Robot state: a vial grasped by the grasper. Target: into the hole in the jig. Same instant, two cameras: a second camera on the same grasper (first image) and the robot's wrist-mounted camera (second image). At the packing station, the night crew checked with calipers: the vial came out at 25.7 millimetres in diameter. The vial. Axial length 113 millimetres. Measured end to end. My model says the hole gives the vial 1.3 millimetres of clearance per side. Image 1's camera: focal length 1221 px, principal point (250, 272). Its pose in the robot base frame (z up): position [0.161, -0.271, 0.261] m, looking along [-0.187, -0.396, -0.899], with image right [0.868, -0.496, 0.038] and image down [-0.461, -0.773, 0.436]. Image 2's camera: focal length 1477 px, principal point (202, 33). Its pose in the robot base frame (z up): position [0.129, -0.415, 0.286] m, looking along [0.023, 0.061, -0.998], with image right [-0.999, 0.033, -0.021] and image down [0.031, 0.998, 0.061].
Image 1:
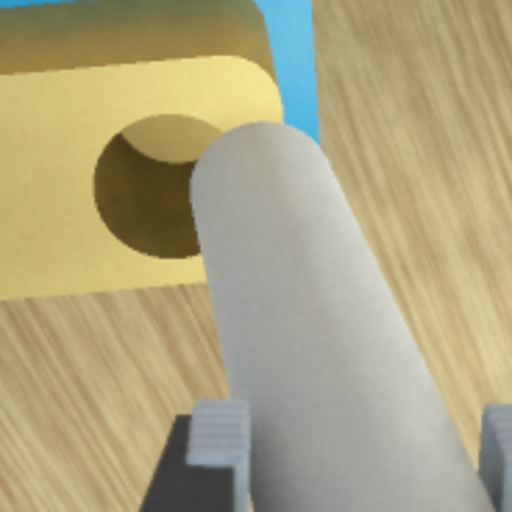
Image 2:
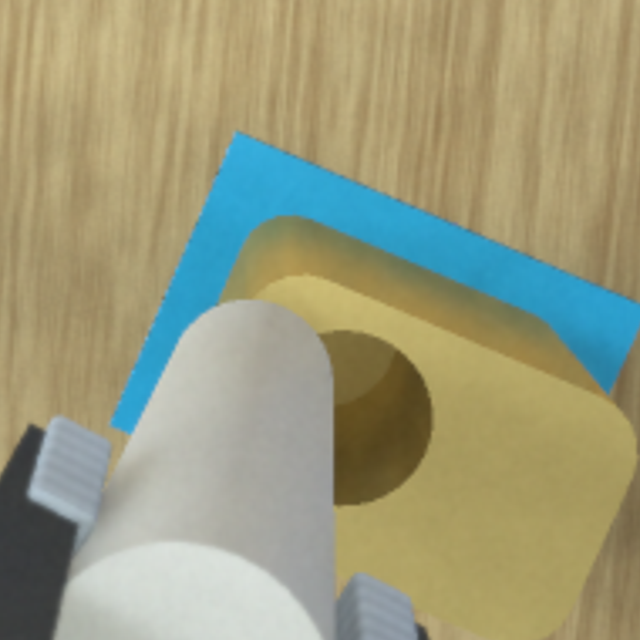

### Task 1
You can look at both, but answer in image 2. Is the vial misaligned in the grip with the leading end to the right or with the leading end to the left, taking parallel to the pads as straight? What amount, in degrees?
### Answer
8° right
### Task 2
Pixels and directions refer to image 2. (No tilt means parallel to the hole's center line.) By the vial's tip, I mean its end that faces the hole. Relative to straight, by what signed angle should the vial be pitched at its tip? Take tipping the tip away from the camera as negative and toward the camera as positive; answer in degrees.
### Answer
+4°
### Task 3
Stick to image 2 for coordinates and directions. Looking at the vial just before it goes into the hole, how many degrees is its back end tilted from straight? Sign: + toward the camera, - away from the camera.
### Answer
+4°
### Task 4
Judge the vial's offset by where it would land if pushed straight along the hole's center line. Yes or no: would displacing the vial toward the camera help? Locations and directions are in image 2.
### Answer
No
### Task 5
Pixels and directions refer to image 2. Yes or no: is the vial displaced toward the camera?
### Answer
Yes
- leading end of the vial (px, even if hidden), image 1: (260, 186)
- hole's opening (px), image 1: (171, 188)
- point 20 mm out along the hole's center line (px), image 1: (168, 233)
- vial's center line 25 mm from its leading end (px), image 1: (281, 247)
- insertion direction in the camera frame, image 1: [-0.04, -0.44, 0.90]
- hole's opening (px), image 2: (343, 418)
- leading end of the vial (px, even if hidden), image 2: (250, 380)
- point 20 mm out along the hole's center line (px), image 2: (353, 462)
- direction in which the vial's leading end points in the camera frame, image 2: [0.09, 0.00, 1.00]
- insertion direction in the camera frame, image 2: [0.02, -0.06, 1.00]
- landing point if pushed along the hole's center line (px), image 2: (250, 376)
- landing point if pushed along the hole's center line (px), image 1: (260, 182)
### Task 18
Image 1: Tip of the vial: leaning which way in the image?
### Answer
Left
